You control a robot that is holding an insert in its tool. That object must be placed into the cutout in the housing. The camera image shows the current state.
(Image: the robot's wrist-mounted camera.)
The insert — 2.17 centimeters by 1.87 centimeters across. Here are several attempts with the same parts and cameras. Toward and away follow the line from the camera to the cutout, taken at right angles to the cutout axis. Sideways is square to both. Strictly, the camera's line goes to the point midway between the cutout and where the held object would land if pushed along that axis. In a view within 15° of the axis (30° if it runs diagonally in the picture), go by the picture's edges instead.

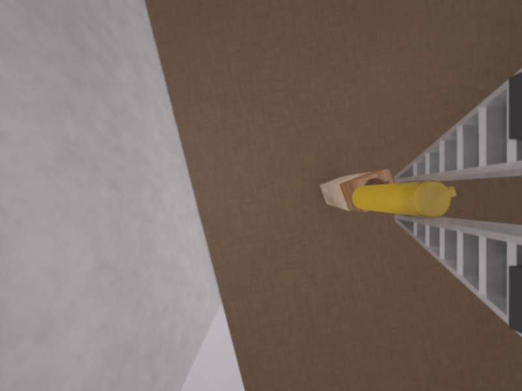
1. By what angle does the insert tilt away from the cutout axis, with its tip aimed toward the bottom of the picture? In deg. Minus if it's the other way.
0
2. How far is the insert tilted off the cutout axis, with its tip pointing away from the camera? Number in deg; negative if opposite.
0
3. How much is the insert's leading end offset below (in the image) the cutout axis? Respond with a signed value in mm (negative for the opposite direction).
5.8
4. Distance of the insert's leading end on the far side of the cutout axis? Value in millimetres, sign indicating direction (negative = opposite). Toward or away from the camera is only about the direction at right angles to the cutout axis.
-17.0
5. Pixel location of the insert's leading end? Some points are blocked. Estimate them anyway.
(363, 197)
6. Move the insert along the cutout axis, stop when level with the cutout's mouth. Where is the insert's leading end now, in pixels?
(356, 197)

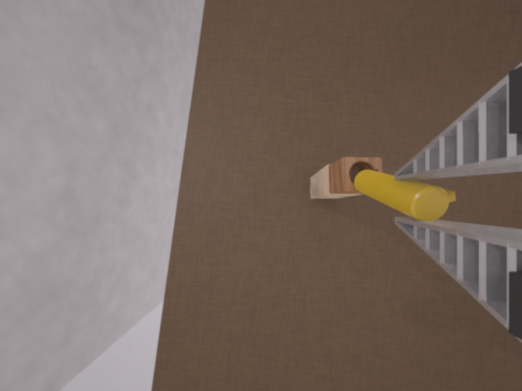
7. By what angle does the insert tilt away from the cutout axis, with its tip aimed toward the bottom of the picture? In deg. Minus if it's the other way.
-16
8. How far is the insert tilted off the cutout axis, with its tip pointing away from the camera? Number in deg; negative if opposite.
8
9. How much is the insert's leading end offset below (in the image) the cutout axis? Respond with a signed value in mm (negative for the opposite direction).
6.0
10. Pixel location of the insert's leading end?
(365, 181)
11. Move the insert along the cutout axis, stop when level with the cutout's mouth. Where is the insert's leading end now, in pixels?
(363, 181)

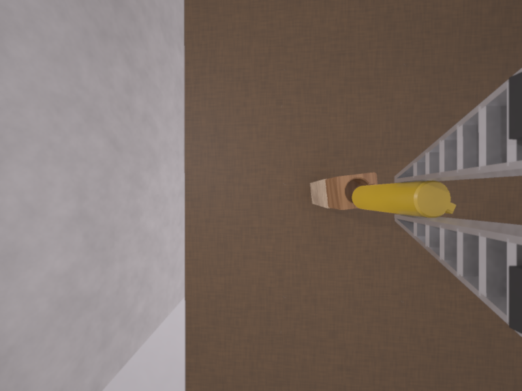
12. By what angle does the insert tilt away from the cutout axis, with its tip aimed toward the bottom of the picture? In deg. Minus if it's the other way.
0
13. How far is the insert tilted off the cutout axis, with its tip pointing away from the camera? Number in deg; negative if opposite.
0
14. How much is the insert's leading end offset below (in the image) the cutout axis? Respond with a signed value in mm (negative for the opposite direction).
5.2
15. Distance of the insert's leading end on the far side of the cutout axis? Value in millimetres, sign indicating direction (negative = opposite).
1.1
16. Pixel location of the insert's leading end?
(362, 197)
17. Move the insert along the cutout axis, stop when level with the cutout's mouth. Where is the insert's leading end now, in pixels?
(359, 197)

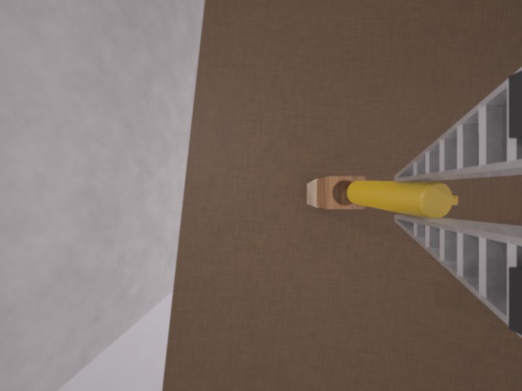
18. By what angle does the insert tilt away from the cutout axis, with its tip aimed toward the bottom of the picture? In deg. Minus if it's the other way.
-5
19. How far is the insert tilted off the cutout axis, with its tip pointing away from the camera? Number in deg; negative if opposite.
-9
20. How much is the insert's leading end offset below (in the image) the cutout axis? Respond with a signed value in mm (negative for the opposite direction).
-0.1
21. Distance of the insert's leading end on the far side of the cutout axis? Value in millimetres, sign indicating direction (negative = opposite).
5.5
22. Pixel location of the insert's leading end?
(357, 192)
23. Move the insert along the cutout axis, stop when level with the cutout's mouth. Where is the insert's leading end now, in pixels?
(352, 192)

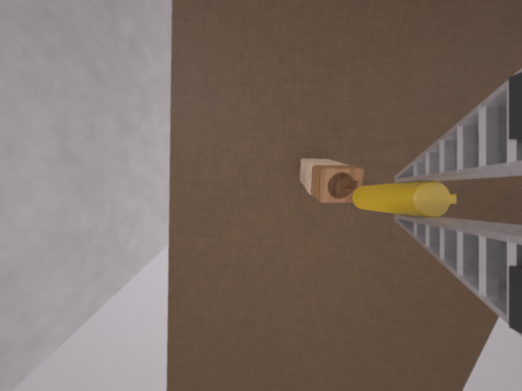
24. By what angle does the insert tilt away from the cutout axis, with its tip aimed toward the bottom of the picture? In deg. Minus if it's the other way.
12
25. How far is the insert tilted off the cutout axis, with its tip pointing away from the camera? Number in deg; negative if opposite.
6
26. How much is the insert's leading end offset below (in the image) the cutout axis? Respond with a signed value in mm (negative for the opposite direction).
0.7
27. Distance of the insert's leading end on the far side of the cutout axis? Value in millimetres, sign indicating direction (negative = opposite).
19.4
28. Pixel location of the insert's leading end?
(363, 197)
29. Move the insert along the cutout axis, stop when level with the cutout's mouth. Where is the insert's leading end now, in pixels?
(361, 196)

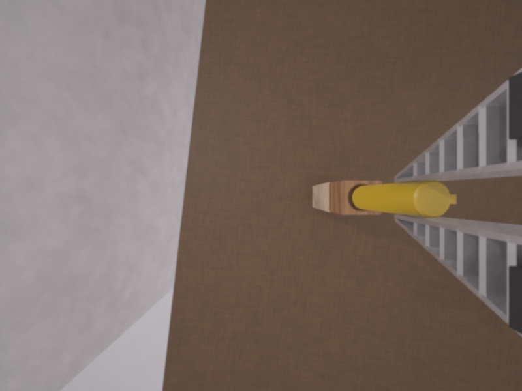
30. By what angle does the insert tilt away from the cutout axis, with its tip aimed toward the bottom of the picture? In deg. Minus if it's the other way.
0
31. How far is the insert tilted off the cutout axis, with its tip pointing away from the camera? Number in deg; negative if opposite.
0
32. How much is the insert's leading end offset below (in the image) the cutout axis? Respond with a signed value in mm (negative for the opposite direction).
0.0
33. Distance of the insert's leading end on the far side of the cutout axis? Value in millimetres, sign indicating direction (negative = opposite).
0.0
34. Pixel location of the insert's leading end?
(363, 197)
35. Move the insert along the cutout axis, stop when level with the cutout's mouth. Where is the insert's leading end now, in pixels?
(361, 197)

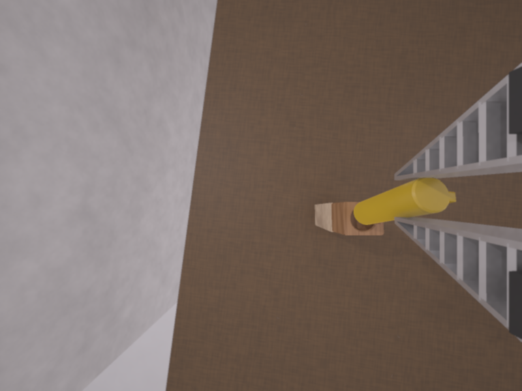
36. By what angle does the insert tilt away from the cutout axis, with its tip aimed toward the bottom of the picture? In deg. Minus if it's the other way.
9
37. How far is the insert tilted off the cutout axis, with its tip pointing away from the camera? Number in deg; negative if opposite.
1
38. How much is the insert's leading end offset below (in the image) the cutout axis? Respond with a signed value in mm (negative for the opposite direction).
-4.5
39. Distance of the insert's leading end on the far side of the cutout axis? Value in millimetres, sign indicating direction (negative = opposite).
-4.2
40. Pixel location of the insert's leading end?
(364, 213)
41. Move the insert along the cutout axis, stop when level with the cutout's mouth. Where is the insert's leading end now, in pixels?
(358, 212)
